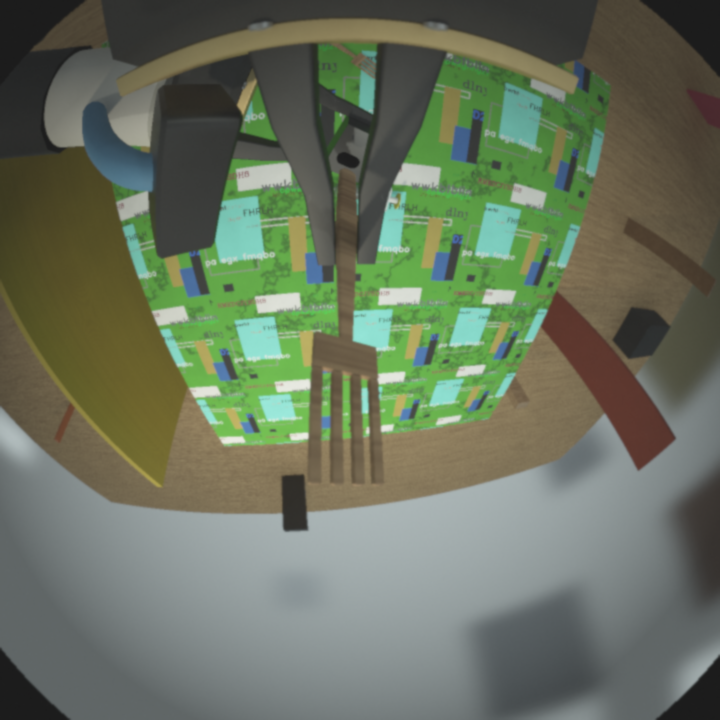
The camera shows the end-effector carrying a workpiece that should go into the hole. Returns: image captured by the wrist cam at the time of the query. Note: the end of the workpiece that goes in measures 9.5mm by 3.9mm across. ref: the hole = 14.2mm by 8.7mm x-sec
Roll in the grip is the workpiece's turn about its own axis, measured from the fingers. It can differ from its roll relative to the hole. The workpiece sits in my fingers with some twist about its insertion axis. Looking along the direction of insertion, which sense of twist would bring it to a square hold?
Counterclockwise
